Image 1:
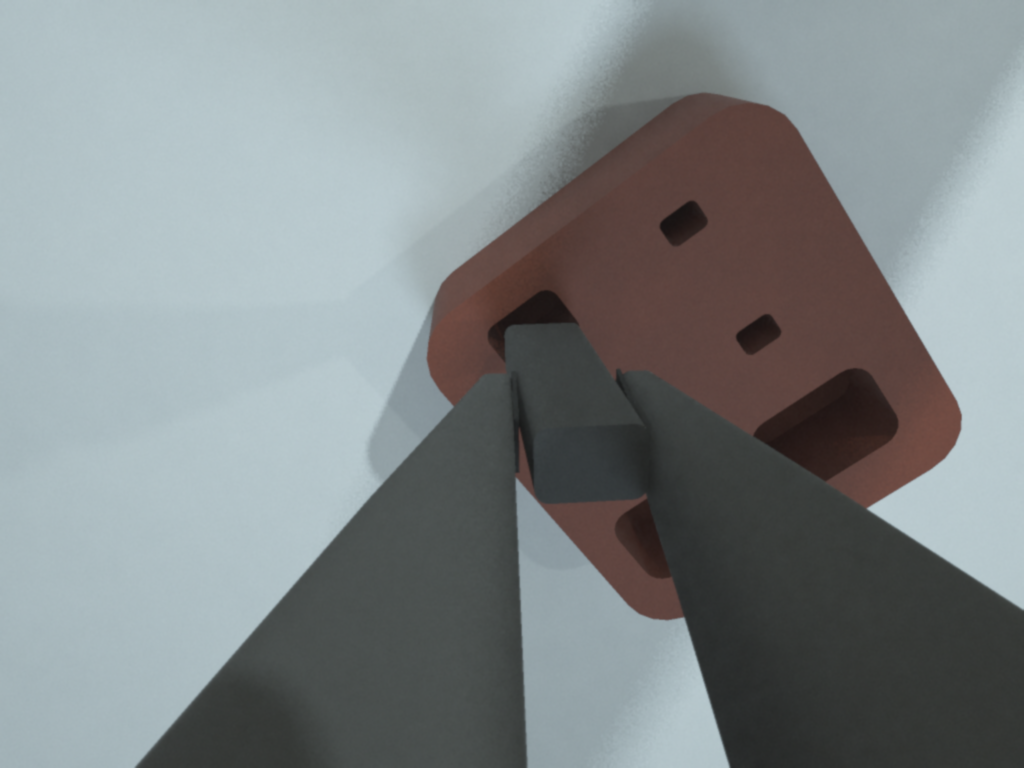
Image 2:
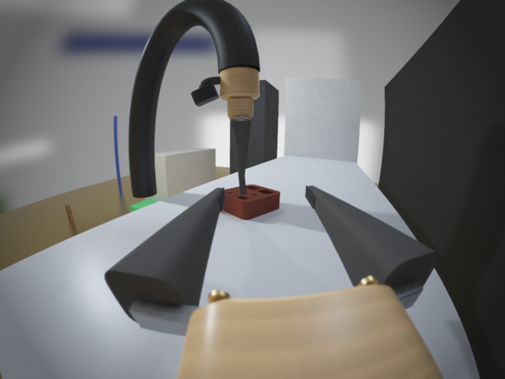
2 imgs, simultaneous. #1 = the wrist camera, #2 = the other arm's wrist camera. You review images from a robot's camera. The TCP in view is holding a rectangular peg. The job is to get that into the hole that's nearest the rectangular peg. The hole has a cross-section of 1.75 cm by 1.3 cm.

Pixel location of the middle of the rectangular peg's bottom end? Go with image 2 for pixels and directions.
(243, 193)
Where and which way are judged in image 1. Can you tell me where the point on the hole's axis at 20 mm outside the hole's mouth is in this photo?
(540, 368)
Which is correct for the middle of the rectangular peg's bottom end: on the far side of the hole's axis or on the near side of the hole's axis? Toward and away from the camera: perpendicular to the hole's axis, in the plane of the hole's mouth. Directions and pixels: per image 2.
Far side
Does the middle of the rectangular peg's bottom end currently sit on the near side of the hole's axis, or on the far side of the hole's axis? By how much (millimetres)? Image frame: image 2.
1.6 mm to the far side
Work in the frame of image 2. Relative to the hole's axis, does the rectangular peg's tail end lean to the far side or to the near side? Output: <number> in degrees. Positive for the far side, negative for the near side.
1
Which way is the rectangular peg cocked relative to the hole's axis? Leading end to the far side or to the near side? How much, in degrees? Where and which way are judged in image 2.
1° to the near side
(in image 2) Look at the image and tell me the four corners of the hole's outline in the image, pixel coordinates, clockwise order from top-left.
(236, 197), (242, 195), (248, 198), (243, 199)
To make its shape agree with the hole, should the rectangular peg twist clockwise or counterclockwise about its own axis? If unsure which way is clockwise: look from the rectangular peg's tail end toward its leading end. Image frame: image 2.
Counterclockwise
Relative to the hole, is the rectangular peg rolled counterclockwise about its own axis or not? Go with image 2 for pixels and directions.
No
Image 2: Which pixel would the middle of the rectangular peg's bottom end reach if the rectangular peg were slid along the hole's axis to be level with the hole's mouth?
(243, 197)
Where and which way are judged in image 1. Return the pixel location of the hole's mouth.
(533, 332)
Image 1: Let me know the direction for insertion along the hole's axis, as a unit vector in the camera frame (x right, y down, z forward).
[-0.04, -0.39, 0.92]
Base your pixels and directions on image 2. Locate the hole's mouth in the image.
(242, 197)
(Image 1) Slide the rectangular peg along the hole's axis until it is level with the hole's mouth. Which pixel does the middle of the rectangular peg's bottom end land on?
(540, 337)
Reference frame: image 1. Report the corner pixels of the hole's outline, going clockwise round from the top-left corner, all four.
(481, 334), (548, 284), (585, 331), (518, 379)
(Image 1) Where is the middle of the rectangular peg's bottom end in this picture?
(543, 350)
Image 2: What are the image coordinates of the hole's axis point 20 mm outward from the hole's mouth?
(242, 186)
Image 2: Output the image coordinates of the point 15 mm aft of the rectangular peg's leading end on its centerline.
(242, 185)
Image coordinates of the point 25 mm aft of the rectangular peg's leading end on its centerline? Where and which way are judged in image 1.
(559, 387)
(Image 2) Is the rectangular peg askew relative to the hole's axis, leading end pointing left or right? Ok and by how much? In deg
6° right
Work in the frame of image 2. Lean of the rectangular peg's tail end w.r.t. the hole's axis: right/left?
Left
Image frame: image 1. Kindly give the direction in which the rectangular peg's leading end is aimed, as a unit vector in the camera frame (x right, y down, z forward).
[-0.07, -0.30, 0.95]
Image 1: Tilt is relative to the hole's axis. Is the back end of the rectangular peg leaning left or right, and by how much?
Right, 3°
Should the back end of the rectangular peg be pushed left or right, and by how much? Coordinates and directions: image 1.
Left, 3°
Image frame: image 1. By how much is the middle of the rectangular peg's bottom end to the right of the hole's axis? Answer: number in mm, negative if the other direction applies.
1.2
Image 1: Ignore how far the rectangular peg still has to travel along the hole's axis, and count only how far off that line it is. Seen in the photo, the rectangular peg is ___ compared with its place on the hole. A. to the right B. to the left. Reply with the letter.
A
